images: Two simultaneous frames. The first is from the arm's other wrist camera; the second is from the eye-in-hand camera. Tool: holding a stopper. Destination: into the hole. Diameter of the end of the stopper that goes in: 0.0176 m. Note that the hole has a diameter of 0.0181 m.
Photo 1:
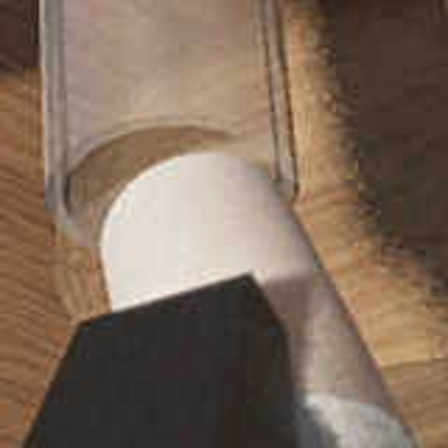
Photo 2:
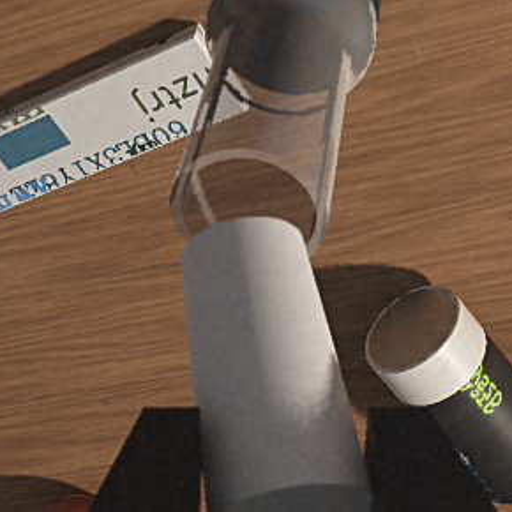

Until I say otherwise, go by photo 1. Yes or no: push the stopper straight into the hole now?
No. Tilt the stopper's back end 9° left and 23° away from the camera, pivoting on its leading end. Shift the stopper 1.9 mm left and 0.8 mm away from the camera. Then slide it straight in.
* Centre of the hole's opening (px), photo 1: [172, 193]
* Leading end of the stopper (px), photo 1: [198, 240]
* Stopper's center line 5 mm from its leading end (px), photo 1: [210, 273]
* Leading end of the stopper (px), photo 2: [242, 251]
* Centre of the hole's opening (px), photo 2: [247, 212]
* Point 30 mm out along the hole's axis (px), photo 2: [207, 387]
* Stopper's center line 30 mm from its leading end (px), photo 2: [285, 481]
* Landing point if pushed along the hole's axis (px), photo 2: [248, 224]
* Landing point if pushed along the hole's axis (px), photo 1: [194, 186]
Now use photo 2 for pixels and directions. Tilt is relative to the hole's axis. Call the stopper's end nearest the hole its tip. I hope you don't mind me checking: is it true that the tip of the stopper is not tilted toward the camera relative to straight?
No
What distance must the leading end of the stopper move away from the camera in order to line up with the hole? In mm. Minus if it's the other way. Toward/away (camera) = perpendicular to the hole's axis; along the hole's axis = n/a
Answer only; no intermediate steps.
-2.0
